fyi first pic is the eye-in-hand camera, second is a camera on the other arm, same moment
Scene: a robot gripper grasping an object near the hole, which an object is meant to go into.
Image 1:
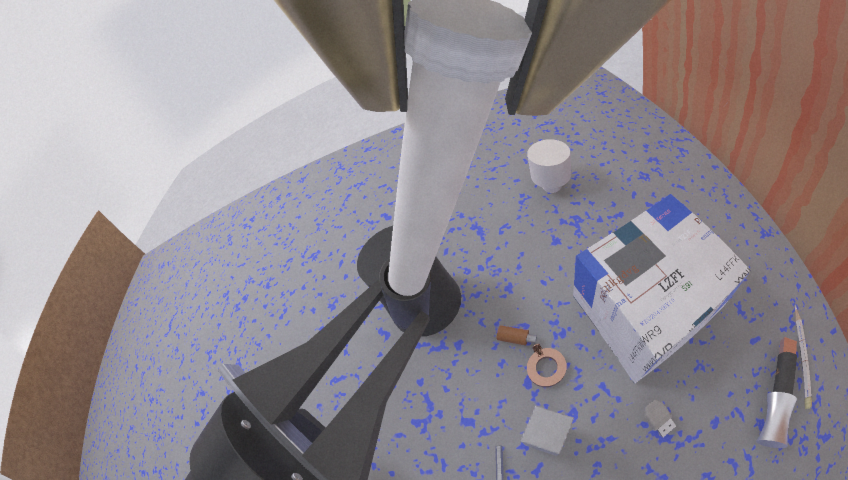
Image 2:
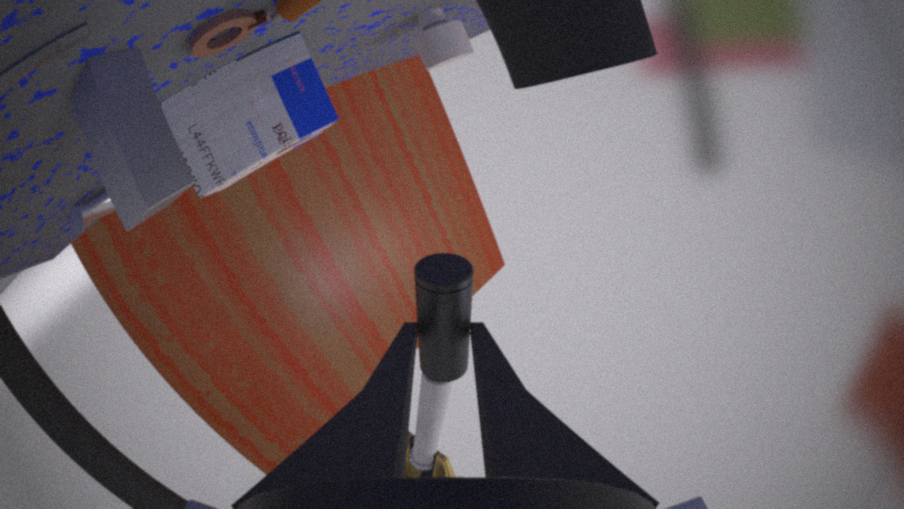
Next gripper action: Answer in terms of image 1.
Swing the object's tail end 7 deg left, pivoting on its tip. Move the object 2 mm away from the camera. Then slide it straight in.
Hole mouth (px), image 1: (404, 275)
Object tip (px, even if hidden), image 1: (406, 278)
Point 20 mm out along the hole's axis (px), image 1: (401, 253)
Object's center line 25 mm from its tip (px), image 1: (413, 251)
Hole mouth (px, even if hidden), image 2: (443, 364)
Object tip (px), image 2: (438, 370)
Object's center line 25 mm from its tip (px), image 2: (433, 399)
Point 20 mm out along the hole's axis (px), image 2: (443, 392)
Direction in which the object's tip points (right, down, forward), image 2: [0.13, -0.82, -0.56]
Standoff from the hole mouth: 3 mm
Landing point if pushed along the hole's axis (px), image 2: (438, 366)
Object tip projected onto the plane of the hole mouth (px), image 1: (407, 281)
